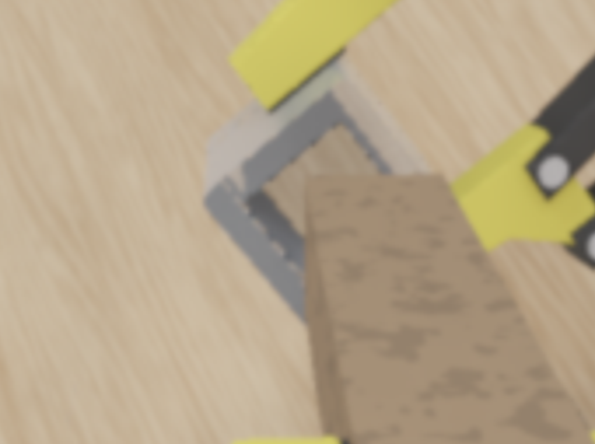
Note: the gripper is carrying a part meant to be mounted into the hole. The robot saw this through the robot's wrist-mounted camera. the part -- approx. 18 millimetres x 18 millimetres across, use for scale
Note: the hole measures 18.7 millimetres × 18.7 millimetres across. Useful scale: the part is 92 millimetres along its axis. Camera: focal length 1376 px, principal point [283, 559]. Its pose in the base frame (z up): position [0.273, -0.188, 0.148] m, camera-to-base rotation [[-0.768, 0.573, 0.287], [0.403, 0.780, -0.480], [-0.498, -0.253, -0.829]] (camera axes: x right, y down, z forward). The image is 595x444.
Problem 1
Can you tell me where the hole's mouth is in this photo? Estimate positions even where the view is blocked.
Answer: [330, 212]

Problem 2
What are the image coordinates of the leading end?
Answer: [371, 242]

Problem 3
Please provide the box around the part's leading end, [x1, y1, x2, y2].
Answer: [307, 176, 438, 305]

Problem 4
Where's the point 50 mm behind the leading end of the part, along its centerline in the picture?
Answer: [415, 381]

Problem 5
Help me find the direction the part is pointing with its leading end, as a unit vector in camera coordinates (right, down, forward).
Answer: [-0.03, -0.48, 0.88]

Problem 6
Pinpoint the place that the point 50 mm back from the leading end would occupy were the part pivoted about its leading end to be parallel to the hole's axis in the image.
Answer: [415, 381]

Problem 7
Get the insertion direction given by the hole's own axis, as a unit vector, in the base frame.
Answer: [0.00, -0.81, -0.59]

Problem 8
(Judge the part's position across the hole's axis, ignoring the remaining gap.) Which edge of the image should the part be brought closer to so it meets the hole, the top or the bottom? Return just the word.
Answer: bottom

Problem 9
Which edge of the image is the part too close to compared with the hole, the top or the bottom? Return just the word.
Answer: top

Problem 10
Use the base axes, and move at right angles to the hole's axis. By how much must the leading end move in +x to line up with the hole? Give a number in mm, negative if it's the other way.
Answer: +4.8

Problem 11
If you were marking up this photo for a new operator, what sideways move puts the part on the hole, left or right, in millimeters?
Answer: Left, 3.7 mm

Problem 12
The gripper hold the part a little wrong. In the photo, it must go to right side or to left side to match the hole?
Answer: Left side

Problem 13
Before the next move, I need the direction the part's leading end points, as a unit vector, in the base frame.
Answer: [0.00, -0.81, -0.59]

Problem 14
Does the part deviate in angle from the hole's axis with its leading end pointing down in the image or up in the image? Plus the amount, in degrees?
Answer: 0°

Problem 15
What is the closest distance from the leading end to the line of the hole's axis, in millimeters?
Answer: 4.8 mm
